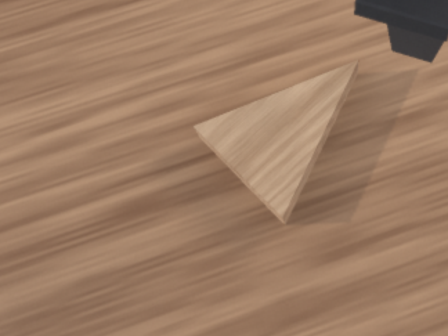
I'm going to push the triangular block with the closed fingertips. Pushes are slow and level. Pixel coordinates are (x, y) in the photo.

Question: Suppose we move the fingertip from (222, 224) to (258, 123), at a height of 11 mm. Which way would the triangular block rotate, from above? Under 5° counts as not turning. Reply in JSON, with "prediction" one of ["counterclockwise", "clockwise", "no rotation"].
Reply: {"prediction": "clockwise"}
